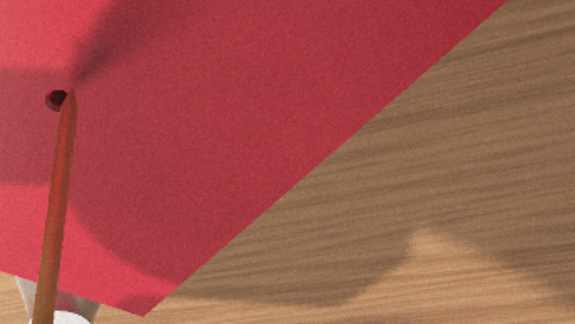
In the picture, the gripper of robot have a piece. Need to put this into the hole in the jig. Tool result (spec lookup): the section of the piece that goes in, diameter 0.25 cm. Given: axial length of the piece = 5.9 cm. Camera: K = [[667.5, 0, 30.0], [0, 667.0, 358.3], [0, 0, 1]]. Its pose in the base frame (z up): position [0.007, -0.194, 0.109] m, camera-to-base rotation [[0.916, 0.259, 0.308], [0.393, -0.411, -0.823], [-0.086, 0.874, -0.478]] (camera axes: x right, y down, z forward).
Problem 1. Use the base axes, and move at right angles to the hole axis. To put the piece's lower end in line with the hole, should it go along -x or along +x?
-x
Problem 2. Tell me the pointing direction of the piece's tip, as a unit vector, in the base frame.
[0.02, 0.03, -1.00]
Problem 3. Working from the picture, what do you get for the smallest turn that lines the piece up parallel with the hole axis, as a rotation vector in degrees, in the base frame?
[-2, 1, 0]
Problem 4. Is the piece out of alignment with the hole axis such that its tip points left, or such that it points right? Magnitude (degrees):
right, 2°
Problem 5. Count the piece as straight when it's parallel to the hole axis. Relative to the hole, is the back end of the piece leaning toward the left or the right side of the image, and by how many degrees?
Toward the left side, 2 degrees
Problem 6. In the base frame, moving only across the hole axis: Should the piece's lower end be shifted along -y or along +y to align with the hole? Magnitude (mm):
-y, 2.8 mm
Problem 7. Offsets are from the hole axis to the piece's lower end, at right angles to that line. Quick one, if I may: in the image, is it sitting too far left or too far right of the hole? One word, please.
right
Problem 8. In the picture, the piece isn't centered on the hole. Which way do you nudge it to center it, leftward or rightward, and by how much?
Leftward, 1.7 mm
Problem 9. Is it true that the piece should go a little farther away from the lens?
Yes
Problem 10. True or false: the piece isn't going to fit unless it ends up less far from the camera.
False
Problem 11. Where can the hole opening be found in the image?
(58, 100)
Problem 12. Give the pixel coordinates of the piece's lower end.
(72, 89)
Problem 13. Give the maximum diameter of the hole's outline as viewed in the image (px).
20 px
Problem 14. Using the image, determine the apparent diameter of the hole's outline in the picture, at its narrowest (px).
16 px
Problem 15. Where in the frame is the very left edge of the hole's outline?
(48, 100)
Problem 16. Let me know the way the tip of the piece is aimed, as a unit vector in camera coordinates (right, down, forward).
[0.12, -0.88, 0.46]
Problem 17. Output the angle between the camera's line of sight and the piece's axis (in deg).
41°
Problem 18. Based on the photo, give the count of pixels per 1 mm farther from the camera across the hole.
5.7
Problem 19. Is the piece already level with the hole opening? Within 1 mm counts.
yes
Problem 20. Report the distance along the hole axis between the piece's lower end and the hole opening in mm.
0.2 mm
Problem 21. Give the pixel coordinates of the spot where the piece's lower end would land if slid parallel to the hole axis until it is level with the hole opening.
(72, 88)
